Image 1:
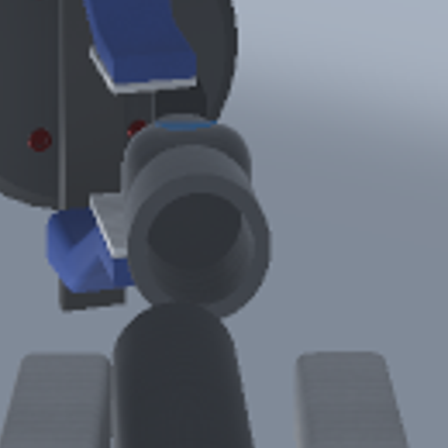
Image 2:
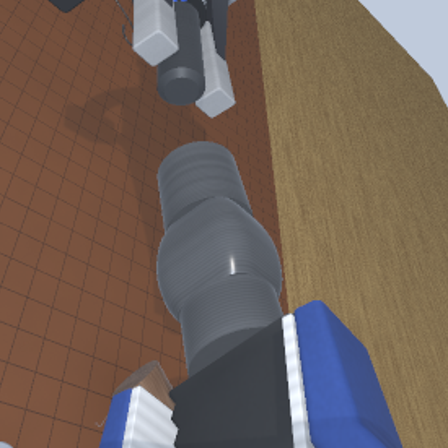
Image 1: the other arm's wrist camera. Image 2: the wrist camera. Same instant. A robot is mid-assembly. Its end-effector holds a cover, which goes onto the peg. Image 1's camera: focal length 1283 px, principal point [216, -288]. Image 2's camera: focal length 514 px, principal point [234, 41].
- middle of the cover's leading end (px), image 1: [199, 248]
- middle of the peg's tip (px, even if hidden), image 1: [173, 354]
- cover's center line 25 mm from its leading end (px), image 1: [188, 200]
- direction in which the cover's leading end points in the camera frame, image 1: [0.08, -0.12, -0.99]
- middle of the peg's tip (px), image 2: [181, 91]
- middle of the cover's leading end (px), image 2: [196, 171]
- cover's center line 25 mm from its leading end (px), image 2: [216, 255]
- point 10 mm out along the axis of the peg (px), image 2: [182, 114]
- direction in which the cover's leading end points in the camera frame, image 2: [-0.22, -0.47, 0.86]
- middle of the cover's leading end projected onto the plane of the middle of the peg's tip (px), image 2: [192, 101]
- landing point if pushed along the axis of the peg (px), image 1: [216, 354]
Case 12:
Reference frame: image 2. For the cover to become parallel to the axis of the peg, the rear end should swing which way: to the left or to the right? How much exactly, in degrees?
left, 7 degrees
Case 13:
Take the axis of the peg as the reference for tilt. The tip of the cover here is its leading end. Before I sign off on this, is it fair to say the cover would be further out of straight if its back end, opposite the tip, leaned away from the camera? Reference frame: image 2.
No
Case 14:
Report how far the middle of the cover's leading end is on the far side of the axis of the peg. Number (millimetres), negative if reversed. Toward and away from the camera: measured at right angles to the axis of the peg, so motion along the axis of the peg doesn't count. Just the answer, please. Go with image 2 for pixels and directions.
3.8
